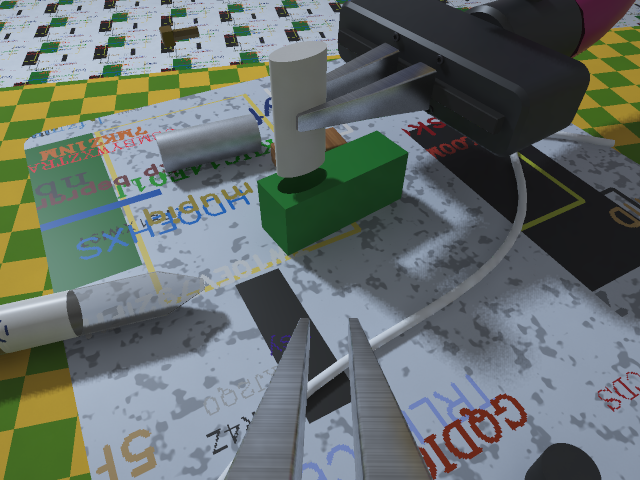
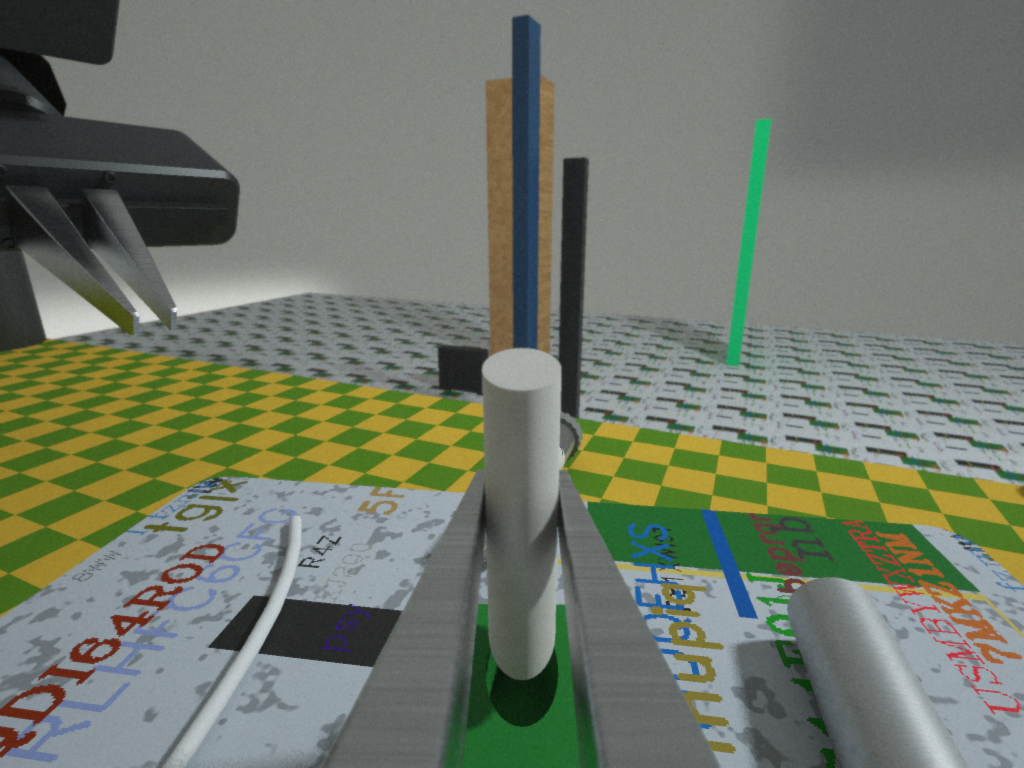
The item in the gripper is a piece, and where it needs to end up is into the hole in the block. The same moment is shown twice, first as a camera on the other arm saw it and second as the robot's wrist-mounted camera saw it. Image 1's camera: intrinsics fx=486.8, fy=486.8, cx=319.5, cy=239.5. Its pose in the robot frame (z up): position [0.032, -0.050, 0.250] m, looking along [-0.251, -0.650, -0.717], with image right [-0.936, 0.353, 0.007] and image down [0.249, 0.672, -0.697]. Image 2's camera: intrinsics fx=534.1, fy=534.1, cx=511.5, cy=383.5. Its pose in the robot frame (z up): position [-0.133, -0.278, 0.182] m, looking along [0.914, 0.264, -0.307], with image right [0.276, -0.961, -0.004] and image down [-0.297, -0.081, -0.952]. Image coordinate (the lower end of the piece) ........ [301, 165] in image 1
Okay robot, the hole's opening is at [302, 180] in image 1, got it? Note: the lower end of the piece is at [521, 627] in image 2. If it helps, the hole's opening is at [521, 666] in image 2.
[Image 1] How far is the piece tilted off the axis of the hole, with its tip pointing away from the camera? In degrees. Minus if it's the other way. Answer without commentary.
0
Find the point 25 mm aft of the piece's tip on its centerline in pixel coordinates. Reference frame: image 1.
[300, 125]
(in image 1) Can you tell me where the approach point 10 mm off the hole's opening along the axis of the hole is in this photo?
[302, 165]
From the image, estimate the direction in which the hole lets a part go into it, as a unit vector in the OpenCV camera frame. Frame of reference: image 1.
[-0.01, 0.70, 0.72]
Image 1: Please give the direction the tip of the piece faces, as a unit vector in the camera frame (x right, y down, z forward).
[-0.01, 0.70, 0.72]
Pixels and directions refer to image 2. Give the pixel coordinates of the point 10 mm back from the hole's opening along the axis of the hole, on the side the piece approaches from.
[522, 632]
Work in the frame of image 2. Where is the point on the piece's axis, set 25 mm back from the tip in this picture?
[521, 534]
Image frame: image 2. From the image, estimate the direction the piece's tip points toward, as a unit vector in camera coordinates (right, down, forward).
[0.01, 0.95, 0.31]
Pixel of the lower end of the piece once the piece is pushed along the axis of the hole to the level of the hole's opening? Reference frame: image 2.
[521, 663]
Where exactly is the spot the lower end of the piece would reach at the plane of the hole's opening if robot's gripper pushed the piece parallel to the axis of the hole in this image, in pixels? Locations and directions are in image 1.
[301, 180]
